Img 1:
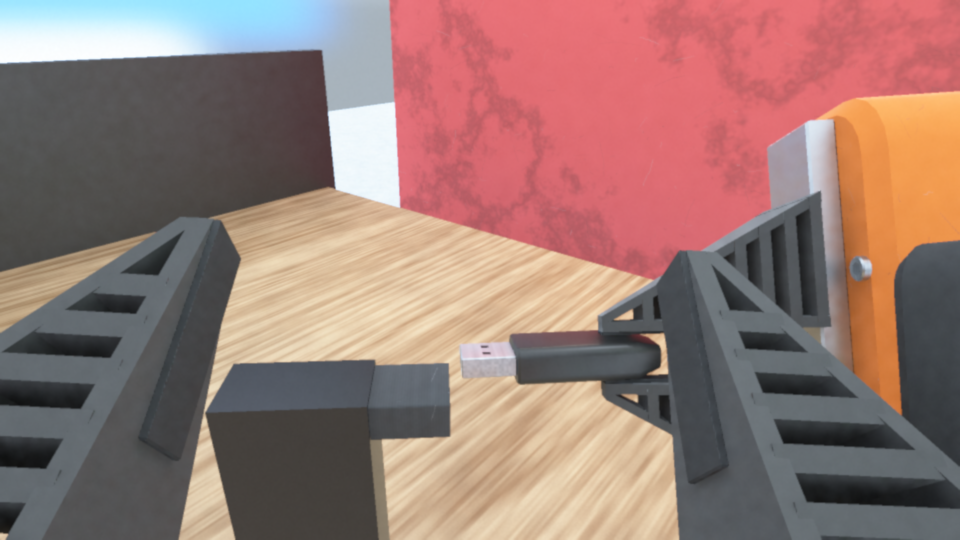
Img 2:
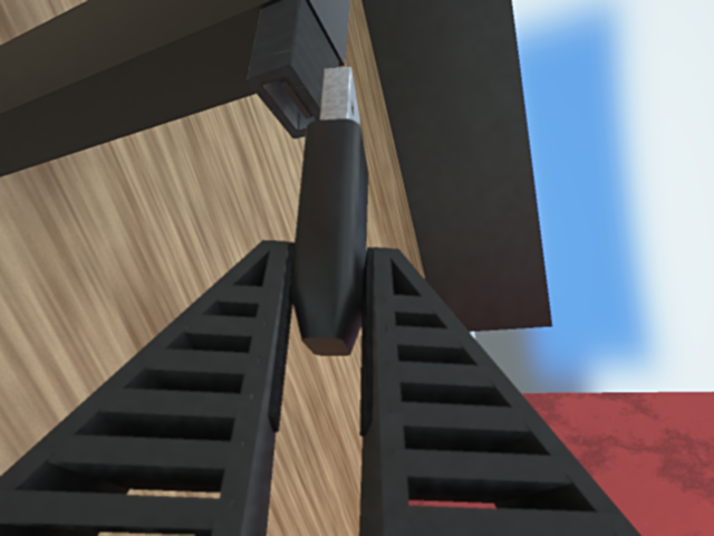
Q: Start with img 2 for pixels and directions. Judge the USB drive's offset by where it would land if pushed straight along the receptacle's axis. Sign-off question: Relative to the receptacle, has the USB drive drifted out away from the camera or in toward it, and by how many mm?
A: In toward the camera, 7 mm
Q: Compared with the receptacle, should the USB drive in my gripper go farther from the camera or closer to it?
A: It should go farther from the camera.
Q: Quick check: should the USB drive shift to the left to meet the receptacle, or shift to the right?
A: It should shift to the left.
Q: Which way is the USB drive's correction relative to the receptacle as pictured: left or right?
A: Left
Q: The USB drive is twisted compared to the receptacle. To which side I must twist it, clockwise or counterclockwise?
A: Counterclockwise
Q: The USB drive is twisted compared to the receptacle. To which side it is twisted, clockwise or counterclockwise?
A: Clockwise
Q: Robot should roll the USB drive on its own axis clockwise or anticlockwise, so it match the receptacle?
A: anticlockwise
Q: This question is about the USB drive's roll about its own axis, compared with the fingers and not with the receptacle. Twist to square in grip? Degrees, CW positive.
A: +11.7°
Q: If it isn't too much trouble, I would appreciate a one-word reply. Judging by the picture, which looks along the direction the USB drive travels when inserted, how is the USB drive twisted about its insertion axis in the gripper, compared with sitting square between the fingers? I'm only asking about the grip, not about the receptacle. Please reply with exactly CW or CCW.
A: CCW
